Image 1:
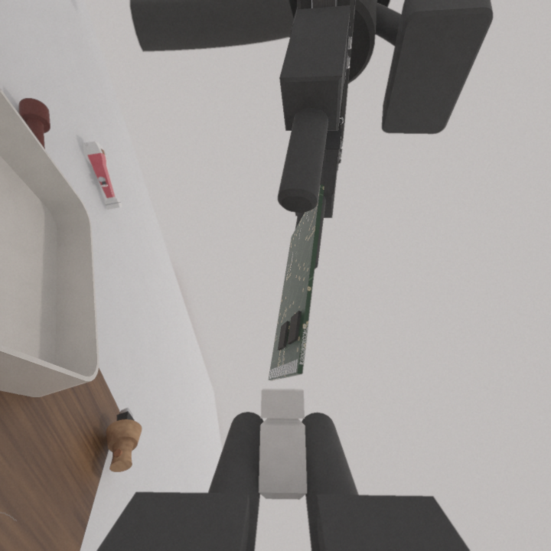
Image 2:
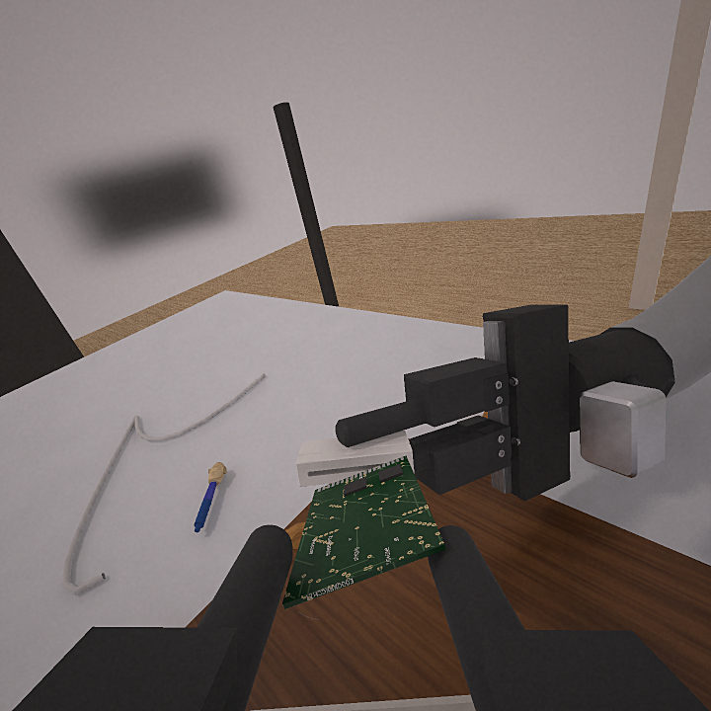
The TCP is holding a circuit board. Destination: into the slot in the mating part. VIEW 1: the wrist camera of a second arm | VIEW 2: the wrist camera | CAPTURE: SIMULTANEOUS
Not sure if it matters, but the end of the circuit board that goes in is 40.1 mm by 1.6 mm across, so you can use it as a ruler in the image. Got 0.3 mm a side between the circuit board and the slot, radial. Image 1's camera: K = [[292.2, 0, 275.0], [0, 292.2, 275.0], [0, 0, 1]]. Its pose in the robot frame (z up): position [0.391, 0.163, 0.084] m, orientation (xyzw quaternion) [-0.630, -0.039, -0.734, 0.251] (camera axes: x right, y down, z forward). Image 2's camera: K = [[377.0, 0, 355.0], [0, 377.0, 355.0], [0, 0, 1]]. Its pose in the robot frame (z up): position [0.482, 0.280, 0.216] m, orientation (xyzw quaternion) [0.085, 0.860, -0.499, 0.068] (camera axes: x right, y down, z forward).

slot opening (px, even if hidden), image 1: [282, 393]
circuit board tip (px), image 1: [282, 377]
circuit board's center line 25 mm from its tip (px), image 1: [292, 308]
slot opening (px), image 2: [355, 469]
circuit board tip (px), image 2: [361, 474]
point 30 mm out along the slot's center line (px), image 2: [355, 510]
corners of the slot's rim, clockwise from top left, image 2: [307, 471], [402, 461], [403, 466], [308, 476]
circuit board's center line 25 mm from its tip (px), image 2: [361, 499]
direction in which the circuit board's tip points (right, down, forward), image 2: [0.01, -0.03, 1.00]
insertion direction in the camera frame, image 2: [-0.01, -0.18, 0.98]
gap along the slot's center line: 4.9 mm
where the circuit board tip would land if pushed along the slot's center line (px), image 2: [360, 468]
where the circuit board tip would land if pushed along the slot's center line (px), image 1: [282, 393]
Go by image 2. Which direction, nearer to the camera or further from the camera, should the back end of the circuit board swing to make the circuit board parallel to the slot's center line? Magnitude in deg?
9 degrees further
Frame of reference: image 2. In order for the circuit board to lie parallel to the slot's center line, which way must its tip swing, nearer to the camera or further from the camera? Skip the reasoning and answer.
nearer
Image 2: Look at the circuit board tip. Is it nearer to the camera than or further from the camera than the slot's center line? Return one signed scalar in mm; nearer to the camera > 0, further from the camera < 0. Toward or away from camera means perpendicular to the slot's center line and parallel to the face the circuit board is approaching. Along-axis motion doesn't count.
0.1
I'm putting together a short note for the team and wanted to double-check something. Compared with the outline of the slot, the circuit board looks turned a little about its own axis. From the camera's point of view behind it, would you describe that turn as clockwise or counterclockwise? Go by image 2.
Counterclockwise
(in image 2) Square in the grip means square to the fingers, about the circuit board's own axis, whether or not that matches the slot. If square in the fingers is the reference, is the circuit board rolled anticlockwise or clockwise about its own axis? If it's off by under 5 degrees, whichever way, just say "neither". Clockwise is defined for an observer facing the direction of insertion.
anticlockwise
